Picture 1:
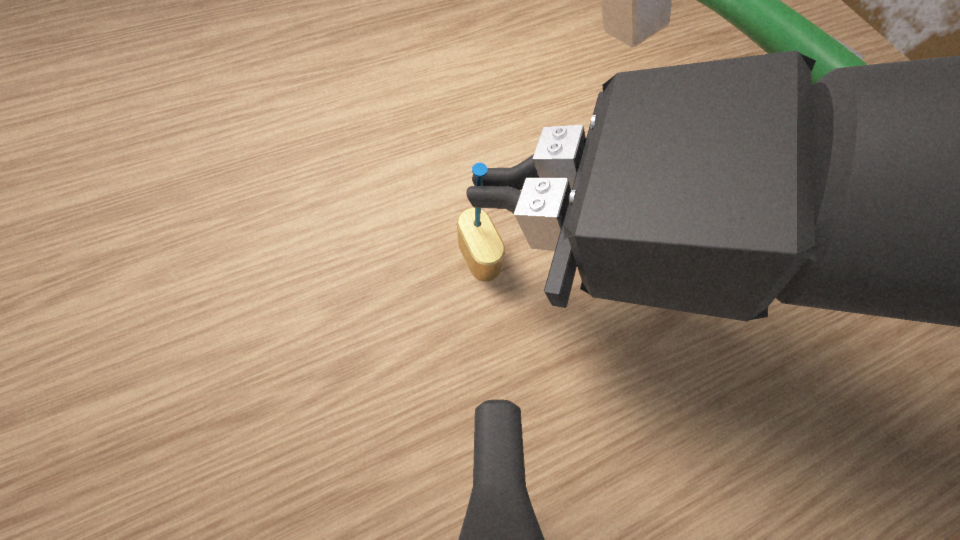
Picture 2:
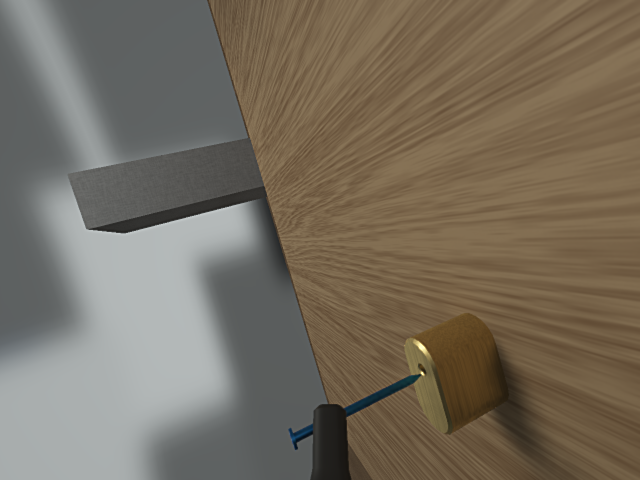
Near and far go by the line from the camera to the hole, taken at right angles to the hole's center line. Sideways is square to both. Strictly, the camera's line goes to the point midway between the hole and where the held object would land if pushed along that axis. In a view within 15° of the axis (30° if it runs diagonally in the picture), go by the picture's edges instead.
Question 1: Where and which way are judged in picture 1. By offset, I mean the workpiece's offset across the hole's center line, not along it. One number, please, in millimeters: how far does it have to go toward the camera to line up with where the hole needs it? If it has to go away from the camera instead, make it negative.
-3 mm

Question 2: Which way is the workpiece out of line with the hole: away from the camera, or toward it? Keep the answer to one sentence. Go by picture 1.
It is out of line toward the camera.
